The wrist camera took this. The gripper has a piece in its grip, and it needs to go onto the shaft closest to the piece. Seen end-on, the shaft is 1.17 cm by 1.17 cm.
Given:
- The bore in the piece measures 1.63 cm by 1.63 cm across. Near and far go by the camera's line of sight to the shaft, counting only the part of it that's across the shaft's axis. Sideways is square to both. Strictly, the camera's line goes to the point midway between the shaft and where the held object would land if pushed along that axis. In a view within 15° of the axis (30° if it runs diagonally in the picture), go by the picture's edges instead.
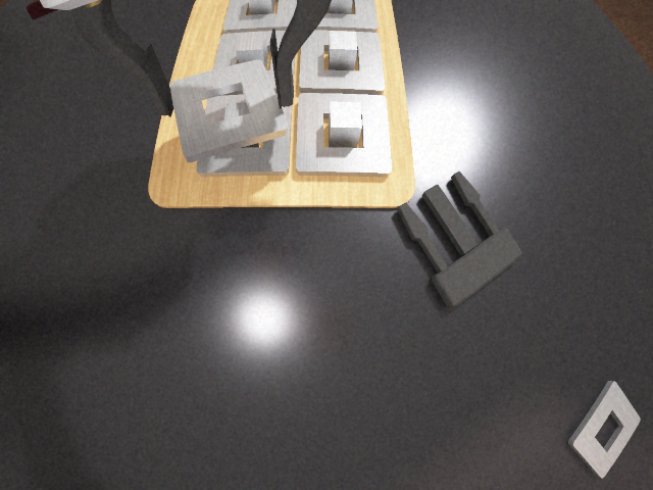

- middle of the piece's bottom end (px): (226, 109)
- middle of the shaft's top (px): (239, 115)
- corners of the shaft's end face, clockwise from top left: (226, 103), (255, 102), (253, 127), (222, 128)
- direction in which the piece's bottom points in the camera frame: [-0.13, 0.30, 0.94]
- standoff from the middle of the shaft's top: 4 mm
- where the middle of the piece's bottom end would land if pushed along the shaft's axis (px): (228, 115)
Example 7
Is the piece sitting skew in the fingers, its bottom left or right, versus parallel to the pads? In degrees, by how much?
left, 8°
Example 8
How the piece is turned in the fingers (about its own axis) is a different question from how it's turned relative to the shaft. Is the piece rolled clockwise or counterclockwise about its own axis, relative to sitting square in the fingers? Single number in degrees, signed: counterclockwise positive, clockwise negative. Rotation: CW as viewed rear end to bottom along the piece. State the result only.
21
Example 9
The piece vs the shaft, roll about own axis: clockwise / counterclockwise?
counterclockwise
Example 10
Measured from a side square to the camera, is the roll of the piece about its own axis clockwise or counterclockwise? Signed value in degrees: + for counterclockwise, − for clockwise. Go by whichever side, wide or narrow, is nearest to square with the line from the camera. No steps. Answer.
6
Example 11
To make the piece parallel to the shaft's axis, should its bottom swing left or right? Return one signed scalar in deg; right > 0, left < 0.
8
